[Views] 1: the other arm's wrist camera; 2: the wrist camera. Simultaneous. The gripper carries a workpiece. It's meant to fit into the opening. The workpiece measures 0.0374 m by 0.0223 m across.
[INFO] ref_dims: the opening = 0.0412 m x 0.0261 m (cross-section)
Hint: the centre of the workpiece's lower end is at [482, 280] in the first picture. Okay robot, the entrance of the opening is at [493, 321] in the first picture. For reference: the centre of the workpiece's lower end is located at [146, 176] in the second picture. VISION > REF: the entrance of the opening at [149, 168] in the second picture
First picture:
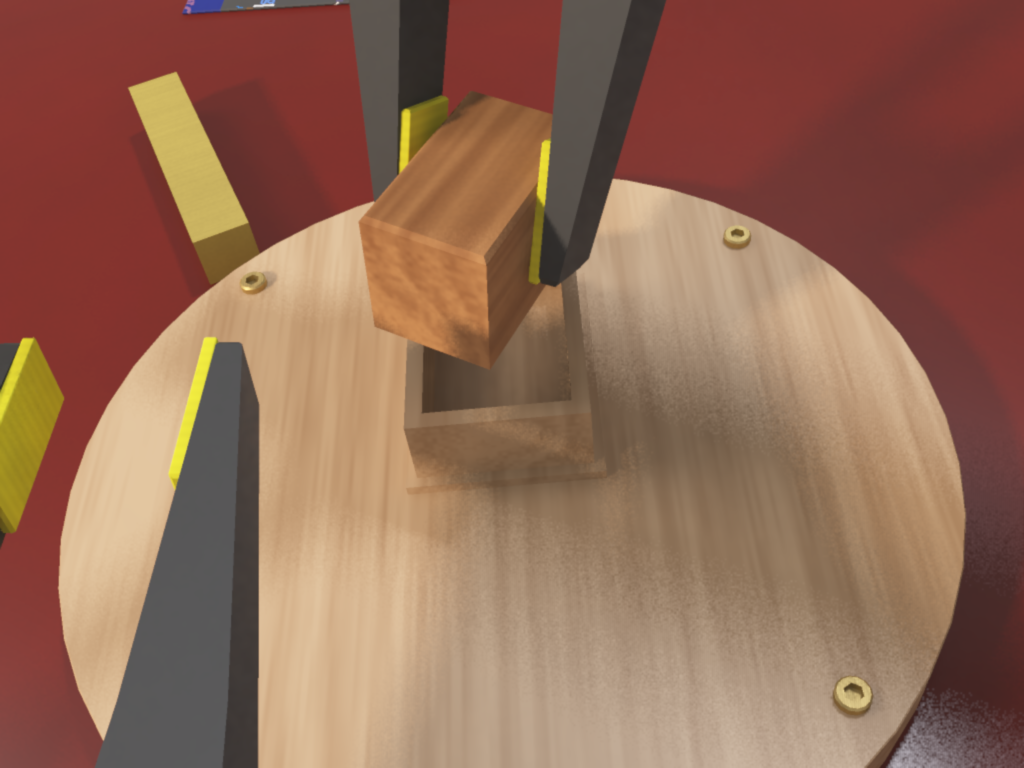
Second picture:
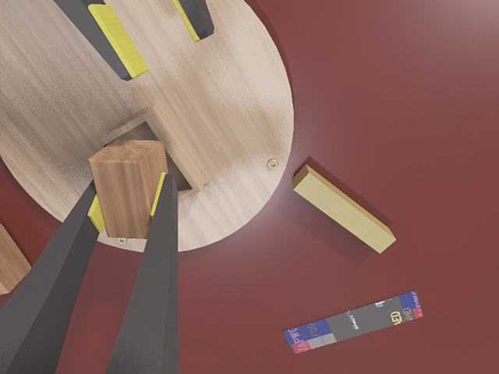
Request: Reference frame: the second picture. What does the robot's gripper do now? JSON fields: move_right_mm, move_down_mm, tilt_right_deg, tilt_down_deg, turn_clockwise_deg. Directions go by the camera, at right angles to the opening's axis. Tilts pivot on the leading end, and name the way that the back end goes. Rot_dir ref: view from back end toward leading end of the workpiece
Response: {"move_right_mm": -1.5, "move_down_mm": -0.6, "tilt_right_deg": 5, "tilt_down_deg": -1, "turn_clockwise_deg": -28}
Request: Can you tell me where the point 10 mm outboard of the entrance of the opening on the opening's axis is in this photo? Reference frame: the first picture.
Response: [487, 282]
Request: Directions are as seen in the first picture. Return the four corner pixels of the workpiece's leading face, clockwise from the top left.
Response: [476, 204], [575, 236], [487, 368], [381, 328]
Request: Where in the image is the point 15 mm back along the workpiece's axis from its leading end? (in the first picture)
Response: [479, 217]
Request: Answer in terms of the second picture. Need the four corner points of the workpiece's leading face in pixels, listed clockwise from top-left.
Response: [119, 140], [162, 141], [172, 209], [132, 207]
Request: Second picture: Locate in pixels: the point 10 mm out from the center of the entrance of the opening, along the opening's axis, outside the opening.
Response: [143, 175]
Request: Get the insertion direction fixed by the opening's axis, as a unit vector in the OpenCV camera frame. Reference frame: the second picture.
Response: [0.01, -0.43, 0.90]
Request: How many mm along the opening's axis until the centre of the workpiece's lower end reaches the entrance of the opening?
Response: 9.3 mm
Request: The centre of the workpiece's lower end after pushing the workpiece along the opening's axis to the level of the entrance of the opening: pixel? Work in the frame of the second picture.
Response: [152, 169]
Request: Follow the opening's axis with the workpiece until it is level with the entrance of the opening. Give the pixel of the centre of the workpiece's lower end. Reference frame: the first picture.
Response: [487, 317]
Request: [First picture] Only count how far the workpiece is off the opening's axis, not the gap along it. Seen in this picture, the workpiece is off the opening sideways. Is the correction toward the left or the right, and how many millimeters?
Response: Toward the right, 0.9 mm
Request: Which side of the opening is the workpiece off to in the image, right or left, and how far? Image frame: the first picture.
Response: Left, 0.9 mm
